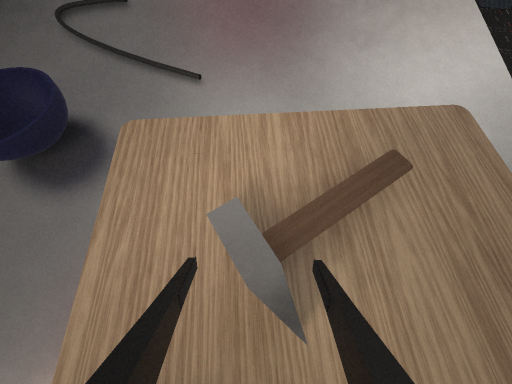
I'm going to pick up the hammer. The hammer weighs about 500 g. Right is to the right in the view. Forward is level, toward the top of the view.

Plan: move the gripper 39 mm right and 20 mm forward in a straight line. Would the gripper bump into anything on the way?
No.
